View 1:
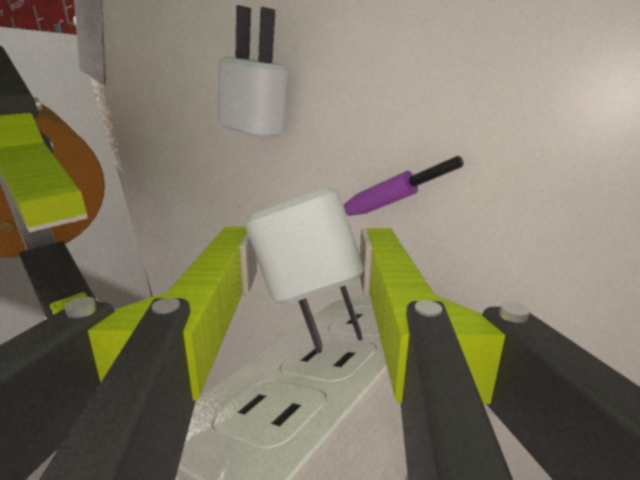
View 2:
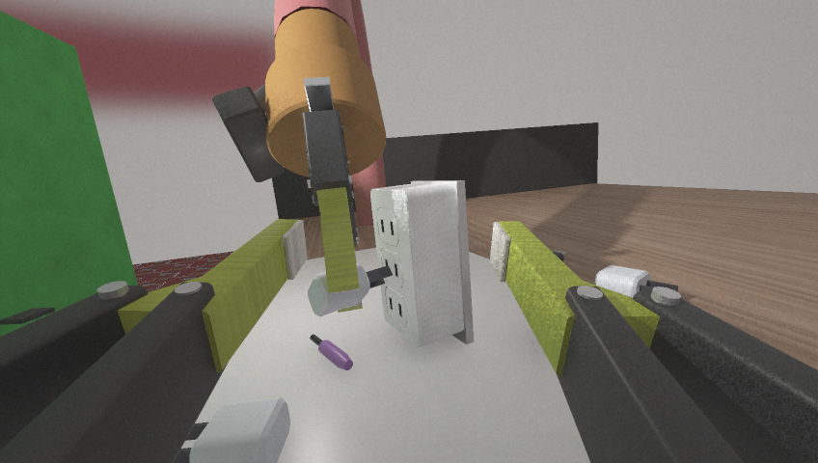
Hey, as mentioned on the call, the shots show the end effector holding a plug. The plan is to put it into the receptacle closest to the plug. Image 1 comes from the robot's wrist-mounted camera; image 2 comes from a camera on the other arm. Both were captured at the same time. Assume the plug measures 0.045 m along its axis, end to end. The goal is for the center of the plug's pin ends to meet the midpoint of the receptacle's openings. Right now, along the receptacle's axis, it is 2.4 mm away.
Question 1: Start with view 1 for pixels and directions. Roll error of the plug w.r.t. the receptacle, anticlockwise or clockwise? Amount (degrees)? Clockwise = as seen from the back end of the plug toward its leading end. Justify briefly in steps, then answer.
Across its leading end, its midline runs from [318, 350] to [362, 336]
Matched to the receptacle, that would run from [323, 343] to [358, 342]
So it's rolled about 37° anticlockwise
=> Anticlockwise, 37 degrees
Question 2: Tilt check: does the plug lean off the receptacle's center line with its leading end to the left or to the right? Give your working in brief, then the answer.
Leading end at [340, 343]
30 mm back along its center line: [307, 249]
If it were straight, that would be at [314, 248]
The difference has a component of 7.6 px to the left
At about 3.44 px/mm, that's 7.6 / 3.44 = 2.2 mm
Its back end leans asin(2.2 / 30) = 4° that way, so its leading end points to the right
=> Right
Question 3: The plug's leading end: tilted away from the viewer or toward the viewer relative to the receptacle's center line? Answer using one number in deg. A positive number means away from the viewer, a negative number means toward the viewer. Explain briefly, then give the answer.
If it were straight, the plug would be seen about 65° from end-on
It's seen about 70° from end-on
Its back end leans 70 - 65 = 5° away from the viewer, so its leading end points toward the viewer
=> -5
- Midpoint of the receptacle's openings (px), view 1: [327, 356]
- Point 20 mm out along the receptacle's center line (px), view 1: [310, 294]
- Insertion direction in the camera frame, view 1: [0.25, 0.95, 0.17]
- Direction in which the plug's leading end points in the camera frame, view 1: [0.33, 0.94, 0.09]
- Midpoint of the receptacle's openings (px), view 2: [391, 267]
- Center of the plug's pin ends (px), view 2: [386, 274]
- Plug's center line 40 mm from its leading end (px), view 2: [323, 294]
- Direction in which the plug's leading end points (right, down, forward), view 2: [0.81, -0.19, 0.55]
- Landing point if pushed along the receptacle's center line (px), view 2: [390, 273]
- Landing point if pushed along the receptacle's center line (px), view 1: [342, 350]
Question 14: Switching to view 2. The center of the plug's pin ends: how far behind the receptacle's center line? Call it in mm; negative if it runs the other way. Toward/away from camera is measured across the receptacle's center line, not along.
3.8
